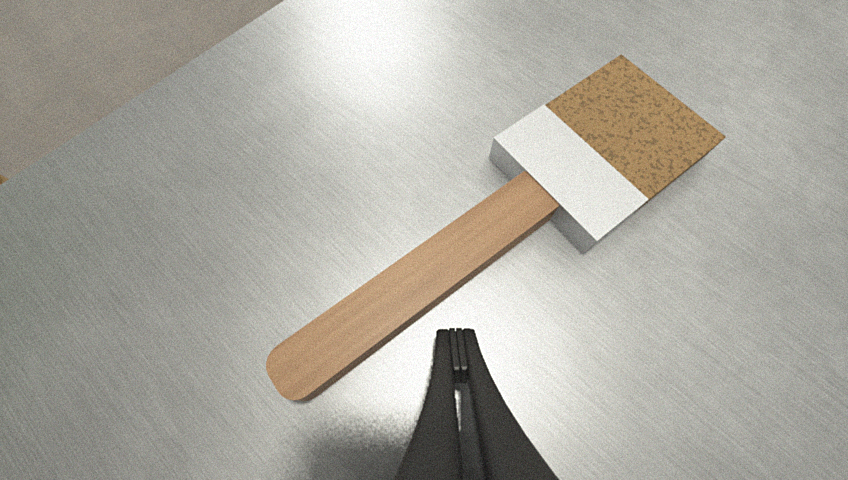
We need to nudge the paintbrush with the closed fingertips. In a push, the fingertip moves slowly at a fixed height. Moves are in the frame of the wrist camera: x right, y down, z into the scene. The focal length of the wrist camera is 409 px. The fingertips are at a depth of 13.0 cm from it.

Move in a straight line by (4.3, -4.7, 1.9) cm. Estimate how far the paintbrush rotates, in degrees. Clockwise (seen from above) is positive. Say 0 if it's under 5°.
0

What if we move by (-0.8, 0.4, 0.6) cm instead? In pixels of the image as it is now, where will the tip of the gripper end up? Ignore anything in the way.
(429, 343)

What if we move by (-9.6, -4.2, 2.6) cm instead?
(198, 209)
